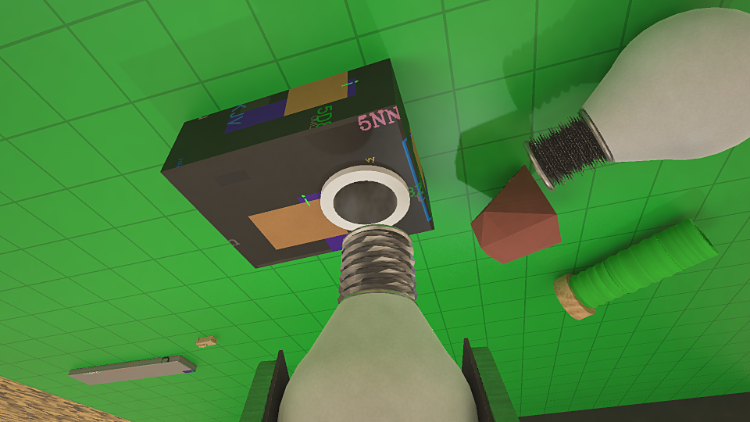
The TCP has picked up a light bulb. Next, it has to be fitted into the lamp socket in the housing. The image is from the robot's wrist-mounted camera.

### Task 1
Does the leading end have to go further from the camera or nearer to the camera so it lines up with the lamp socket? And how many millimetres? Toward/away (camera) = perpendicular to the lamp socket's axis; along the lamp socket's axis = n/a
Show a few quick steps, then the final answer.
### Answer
Leading end at (377, 243), lamp socket at (365, 203)
Gap along the axis ≈ 28.6 mm
Pushed straight in, it lands at (374, 187)
Its miss has a component of 15.9 px nearer to the camera
Scale that way ≈ 1.67 px/mm
Offset = 15.9 / 1.67 = 9.5 mm
Final answer: 9.5 mm further
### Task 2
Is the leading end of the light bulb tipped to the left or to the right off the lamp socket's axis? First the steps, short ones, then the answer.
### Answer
Leading end at (377, 243)
50 mm back along its center line: (377, 393)
If it were straight, that would be at (385, 390)
The difference has a component of 7.5 px to the left
At about 3.64 px/mm, that's 7.5 / 3.64 = 2.1 mm
Its rear end leans asin(2.1 / 50) = 2° that way, so its leading end points to the right
Final answer: right
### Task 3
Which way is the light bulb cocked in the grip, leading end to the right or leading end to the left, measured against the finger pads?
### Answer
right
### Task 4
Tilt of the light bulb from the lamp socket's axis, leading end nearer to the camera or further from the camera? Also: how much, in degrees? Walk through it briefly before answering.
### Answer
If it were straight, the light bulb would be seen about 53° from end-on
It's seen about 56° from end-on
Its rear end leans 56 - 53 = 3° further from the camera, so its leading end points nearer to the camera
Final answer: 3 degrees nearer
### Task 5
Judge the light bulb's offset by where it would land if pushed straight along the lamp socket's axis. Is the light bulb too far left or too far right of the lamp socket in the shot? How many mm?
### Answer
Right, 4.1 mm
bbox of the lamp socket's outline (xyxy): [333, 180, 397, 224]
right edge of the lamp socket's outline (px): (397, 202)
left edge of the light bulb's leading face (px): (344, 244)
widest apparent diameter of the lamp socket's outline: 64 px
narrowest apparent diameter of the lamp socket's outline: 44 px
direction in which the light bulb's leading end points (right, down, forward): [0.00, -0.78, 0.63]
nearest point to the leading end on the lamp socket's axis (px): (366, 259)
